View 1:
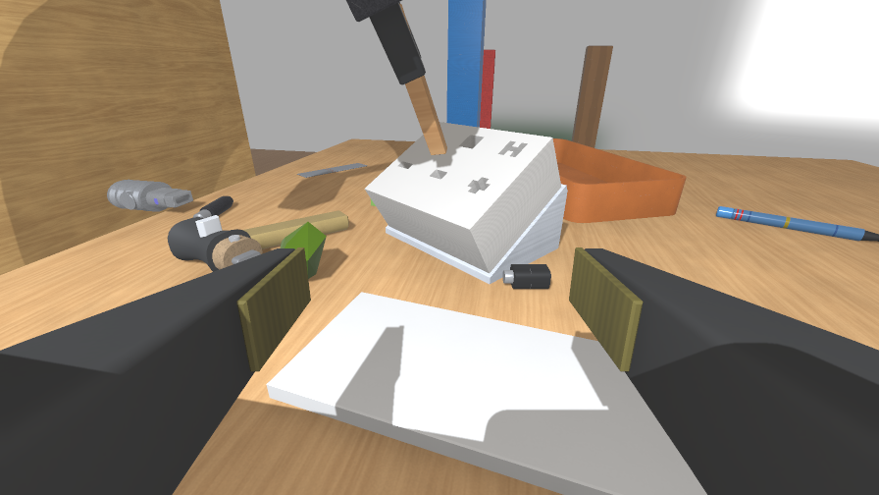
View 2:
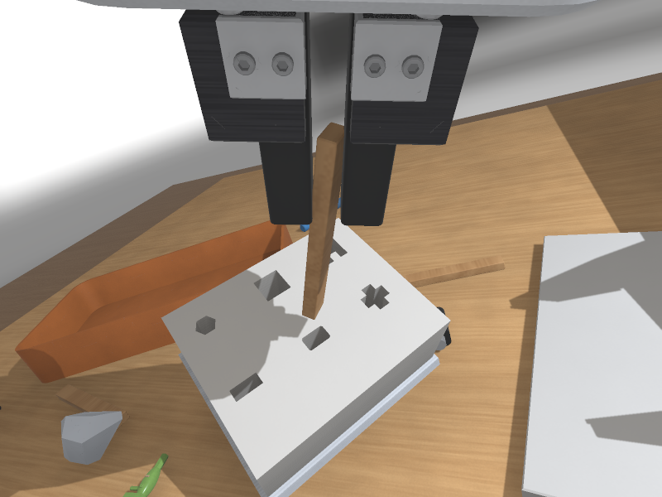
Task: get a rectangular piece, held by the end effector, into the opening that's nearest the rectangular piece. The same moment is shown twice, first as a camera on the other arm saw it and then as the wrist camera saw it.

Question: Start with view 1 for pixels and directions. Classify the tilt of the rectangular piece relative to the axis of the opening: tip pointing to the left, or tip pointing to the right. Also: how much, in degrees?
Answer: Left, 4°

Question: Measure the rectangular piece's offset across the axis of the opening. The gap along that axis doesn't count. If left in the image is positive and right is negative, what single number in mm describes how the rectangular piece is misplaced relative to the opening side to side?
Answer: -6.7 mm

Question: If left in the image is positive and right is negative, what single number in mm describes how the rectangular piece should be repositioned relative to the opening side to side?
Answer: +6.7 mm

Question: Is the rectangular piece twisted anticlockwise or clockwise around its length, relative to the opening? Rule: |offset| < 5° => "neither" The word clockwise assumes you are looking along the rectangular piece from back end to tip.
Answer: Anticlockwise

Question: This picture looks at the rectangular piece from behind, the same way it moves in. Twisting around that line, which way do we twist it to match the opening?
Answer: Clockwise.

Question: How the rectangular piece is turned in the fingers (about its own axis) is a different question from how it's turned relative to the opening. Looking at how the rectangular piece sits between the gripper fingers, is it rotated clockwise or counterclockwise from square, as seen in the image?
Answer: Clockwise

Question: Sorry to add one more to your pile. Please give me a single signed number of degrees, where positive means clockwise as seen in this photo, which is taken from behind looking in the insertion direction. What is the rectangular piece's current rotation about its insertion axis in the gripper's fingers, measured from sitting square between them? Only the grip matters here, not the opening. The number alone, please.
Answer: 21

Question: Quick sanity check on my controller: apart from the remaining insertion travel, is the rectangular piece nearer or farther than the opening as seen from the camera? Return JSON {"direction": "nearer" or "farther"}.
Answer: {"direction": "farther"}

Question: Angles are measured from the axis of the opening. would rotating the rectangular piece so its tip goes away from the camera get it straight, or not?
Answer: no

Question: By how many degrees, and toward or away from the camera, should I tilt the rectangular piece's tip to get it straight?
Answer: 5 degrees, toward the camera.
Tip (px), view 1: [439, 152]
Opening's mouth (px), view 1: [438, 174]
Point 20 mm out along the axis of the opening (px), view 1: [427, 150]
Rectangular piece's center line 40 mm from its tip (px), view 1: [420, 96]
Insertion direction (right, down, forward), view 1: [0.36, 0.64, 0.68]
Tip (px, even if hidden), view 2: [312, 308]
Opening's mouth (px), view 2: [316, 337]
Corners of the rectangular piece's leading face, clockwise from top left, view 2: [311, 298], [322, 302], [313, 319], [302, 315]
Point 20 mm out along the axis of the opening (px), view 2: [315, 315]
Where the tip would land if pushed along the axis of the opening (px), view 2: [313, 325]
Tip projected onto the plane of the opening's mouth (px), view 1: [447, 169]
